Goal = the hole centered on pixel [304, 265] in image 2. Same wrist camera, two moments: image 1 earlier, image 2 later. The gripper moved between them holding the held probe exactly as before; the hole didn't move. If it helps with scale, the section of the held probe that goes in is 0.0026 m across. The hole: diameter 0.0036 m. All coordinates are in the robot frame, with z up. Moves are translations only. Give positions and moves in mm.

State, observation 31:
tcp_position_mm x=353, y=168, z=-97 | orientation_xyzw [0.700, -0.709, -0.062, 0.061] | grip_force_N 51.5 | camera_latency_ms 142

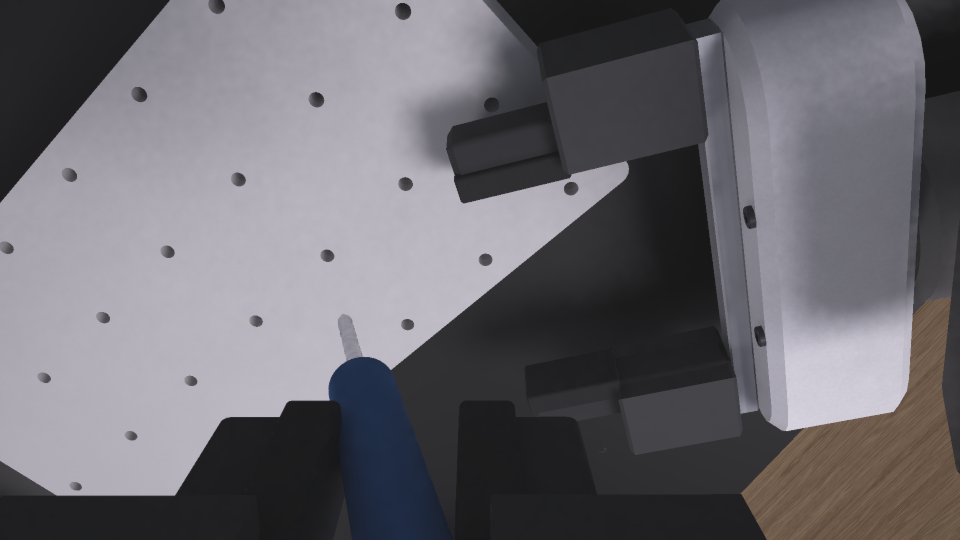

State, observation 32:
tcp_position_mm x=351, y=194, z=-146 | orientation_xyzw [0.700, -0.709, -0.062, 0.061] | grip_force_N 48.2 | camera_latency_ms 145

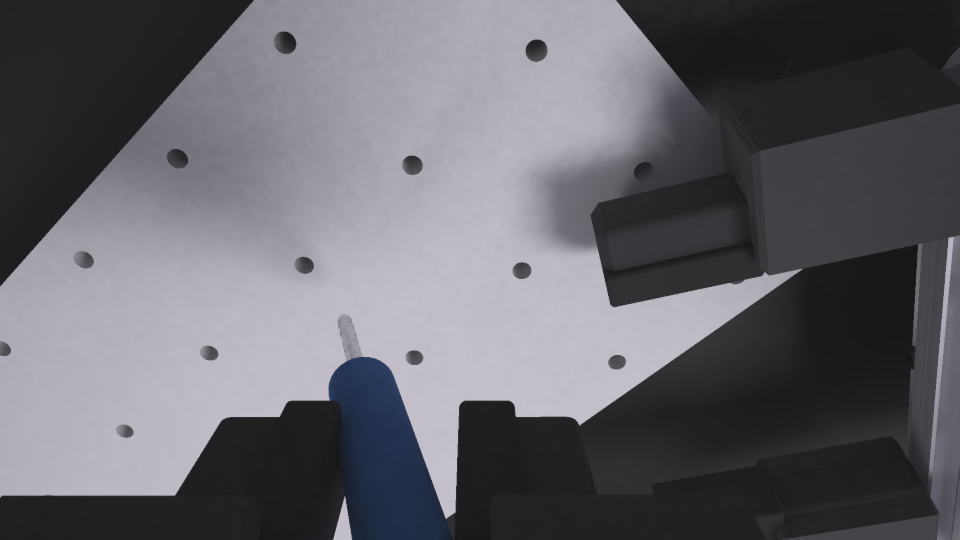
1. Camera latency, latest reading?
145 ms
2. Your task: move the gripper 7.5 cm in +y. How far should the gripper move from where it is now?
x=0, y=75, z=0
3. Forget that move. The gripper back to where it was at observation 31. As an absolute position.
x=353, y=168, z=-97
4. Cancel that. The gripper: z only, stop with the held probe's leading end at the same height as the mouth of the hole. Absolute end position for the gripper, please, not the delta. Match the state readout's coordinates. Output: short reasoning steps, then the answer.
Now at x=351, y=194, z=-146
Move by x=0, y=0, z=-10
x: 351 + 0 = 351
y: 194 + 0 = 194
z: -146 - 10 = -156
Final answer: x=351, y=194, z=-156
